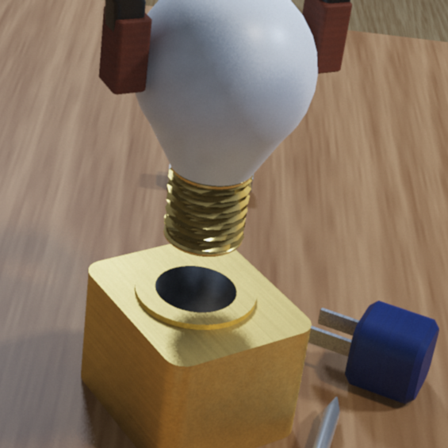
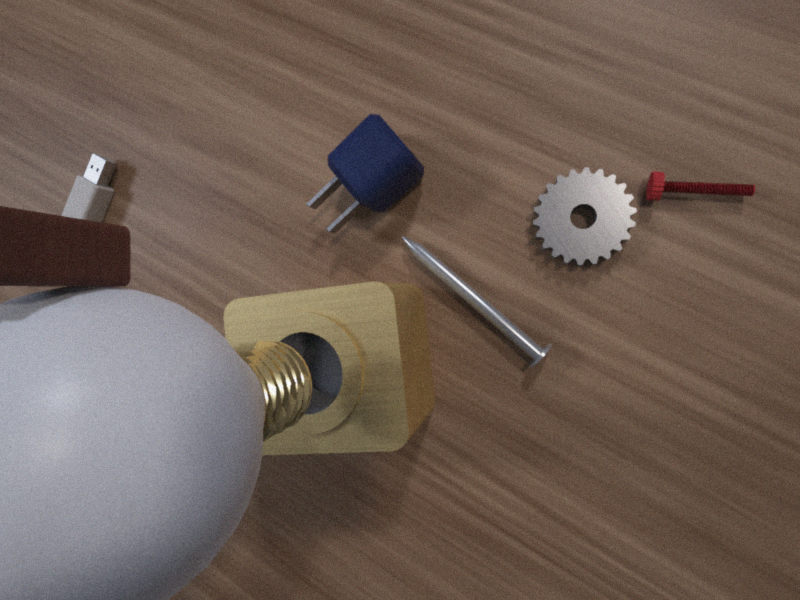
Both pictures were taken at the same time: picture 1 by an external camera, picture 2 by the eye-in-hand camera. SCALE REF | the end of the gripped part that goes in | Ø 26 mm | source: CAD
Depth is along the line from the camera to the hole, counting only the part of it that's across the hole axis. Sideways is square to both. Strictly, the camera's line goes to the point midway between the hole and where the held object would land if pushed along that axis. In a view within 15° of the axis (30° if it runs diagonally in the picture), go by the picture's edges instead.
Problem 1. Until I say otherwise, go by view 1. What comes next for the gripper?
It's lined up and straight, so guide it straight in.

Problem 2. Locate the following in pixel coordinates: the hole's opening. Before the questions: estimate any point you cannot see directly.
[196, 288]

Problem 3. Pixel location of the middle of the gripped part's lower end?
[202, 236]

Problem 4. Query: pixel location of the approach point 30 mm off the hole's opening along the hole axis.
[206, 209]

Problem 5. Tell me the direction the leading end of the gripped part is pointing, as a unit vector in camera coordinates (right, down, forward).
[-0.12, 0.85, 0.52]

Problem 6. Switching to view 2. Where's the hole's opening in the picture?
[303, 373]

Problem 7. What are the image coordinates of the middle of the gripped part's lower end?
[272, 384]

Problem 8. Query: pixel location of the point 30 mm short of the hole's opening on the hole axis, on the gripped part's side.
[252, 391]

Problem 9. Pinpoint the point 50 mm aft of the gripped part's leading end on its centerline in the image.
[132, 434]

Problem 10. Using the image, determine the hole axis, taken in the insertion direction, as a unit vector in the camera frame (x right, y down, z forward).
[0.26, -0.02, 0.97]

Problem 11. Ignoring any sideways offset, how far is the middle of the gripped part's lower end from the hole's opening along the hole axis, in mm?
20 mm

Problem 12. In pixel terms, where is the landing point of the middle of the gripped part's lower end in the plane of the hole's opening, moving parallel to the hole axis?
[303, 373]

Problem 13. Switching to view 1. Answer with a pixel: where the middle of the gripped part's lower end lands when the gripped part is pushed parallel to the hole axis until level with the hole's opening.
[196, 288]

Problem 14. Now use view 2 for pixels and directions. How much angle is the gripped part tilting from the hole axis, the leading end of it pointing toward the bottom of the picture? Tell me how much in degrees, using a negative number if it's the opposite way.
0
